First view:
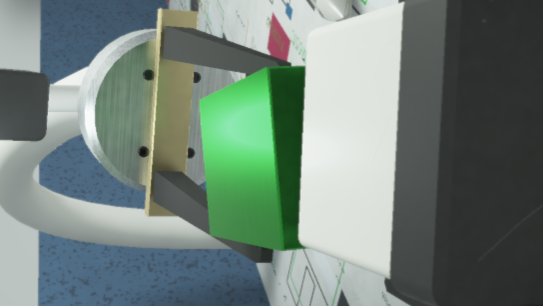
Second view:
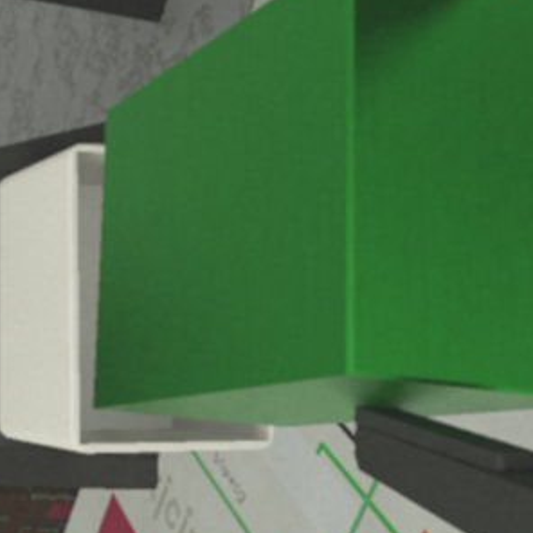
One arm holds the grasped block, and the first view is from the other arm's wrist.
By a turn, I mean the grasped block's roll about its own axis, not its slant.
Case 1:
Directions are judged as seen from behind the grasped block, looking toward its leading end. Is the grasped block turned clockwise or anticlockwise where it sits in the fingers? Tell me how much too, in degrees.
clockwise, 6°

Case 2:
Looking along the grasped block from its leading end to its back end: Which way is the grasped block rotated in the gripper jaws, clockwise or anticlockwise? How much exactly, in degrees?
anticlockwise, 6°

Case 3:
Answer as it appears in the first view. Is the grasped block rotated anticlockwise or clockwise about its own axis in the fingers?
anticlockwise

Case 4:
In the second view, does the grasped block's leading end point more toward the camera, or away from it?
away

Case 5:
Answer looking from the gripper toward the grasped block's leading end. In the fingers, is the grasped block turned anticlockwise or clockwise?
clockwise
